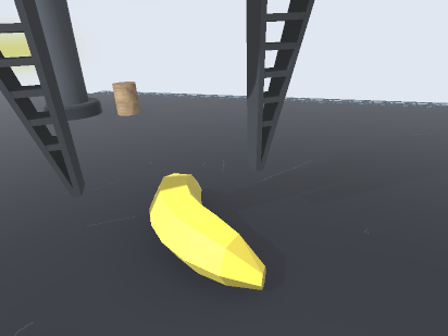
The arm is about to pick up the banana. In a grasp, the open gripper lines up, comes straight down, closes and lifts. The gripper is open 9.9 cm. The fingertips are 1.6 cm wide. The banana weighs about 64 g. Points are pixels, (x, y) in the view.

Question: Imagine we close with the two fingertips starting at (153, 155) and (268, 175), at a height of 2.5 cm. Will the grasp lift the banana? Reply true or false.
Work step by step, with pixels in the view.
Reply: Way in: clear.
Between the pads: nothing. They close 1.0 cm short of it.
Answer: false
